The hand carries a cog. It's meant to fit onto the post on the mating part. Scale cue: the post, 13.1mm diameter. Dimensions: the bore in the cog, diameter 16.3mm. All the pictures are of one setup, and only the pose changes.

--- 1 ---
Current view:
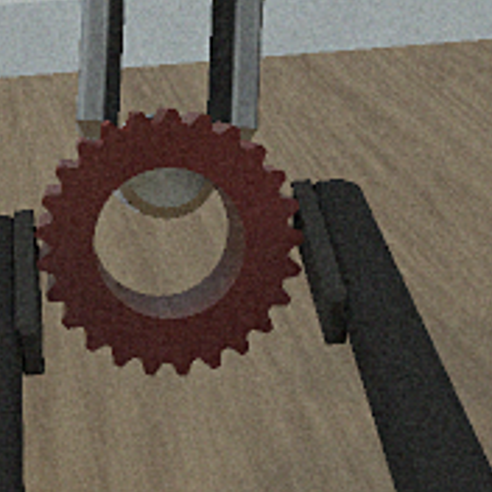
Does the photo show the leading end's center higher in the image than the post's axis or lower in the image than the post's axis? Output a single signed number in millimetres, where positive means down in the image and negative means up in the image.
7.3
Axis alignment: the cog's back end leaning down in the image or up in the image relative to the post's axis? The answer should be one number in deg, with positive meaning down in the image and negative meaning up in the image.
3
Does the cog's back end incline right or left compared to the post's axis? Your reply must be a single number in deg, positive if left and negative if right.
-1
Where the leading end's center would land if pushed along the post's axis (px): x=157, y=225

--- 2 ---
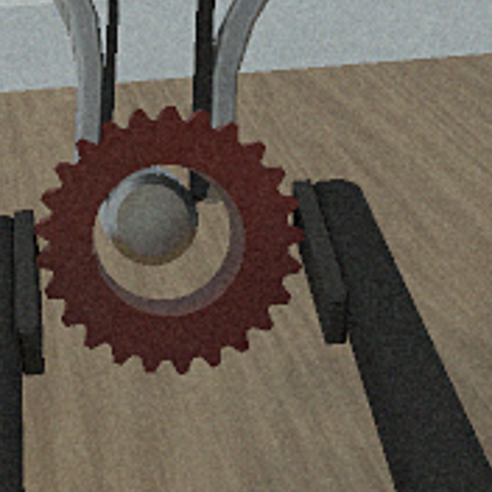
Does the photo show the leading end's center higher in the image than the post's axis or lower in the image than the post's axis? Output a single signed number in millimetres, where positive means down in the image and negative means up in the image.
0.0
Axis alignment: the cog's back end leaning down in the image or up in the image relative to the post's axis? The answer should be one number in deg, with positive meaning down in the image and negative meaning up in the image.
0
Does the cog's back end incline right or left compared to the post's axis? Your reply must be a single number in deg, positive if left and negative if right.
0
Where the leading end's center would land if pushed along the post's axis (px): x=152, y=220

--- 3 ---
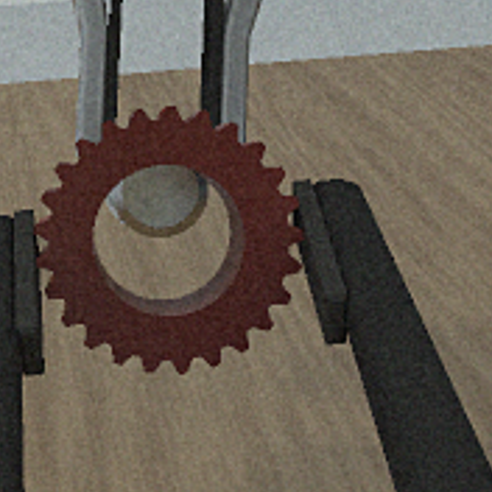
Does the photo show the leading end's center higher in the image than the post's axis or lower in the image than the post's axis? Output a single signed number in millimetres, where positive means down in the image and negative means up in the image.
4.6
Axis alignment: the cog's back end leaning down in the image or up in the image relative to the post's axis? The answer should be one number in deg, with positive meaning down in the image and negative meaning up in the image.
0
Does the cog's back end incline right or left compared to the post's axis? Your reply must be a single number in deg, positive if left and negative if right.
0
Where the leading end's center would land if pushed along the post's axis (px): x=155, y=224

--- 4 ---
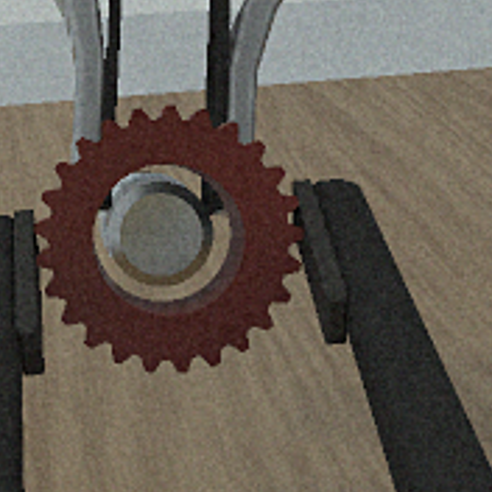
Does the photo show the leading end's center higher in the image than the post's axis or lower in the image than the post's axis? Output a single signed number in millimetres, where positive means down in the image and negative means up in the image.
-0.4
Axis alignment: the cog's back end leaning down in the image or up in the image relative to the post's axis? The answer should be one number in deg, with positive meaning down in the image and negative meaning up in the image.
0
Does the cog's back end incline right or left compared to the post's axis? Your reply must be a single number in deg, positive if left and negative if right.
0
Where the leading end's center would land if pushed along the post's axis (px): x=160, y=231

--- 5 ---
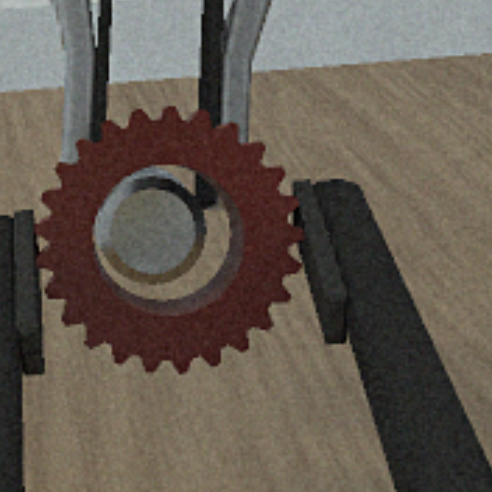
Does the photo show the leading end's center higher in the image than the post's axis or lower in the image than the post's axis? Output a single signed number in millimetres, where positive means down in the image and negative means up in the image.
0.1
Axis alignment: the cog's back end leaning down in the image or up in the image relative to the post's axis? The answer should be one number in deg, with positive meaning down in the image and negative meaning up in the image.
0
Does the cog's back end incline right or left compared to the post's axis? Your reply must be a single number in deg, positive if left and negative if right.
0
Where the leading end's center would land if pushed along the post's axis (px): x=161, y=232

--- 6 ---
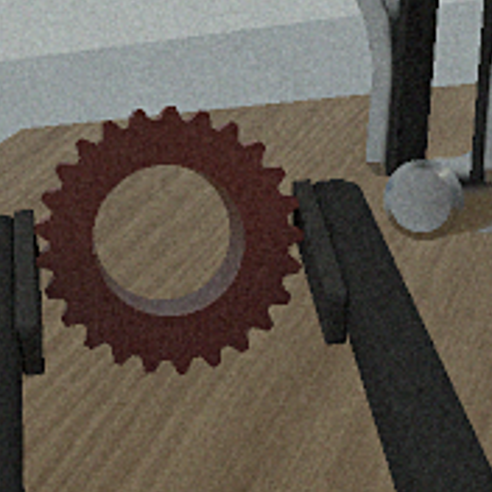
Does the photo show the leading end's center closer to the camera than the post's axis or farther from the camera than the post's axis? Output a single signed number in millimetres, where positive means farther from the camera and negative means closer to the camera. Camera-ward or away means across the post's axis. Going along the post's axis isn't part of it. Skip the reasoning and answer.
8.1
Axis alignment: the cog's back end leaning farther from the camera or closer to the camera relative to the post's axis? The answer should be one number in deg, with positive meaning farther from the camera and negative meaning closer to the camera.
-31
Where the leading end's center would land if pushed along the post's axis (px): x=371, y=203

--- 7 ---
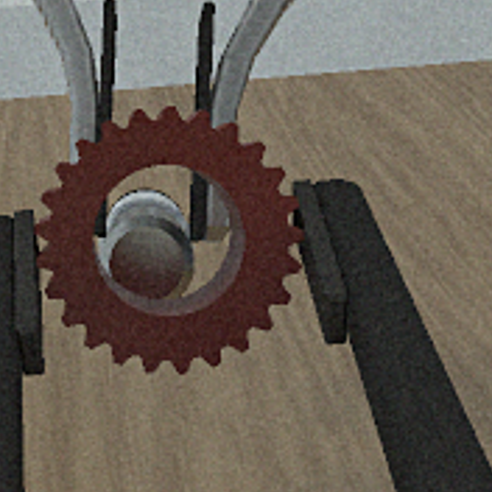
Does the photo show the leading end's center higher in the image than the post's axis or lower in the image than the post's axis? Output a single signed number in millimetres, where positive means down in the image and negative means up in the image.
-5.6
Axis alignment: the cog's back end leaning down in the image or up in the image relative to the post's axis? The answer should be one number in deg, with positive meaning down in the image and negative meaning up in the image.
0
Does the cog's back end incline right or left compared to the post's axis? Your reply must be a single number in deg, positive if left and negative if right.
-2
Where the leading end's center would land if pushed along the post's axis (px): x=159, y=222

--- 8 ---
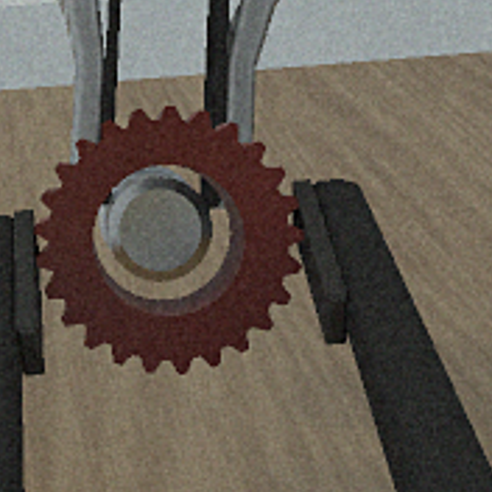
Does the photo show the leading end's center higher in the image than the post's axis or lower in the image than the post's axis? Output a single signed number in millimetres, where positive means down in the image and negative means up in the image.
0.0
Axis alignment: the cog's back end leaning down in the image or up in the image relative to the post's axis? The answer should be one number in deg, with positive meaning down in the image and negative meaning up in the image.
0
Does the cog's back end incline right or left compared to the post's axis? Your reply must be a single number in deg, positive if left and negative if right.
0
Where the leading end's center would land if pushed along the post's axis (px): x=159, y=229
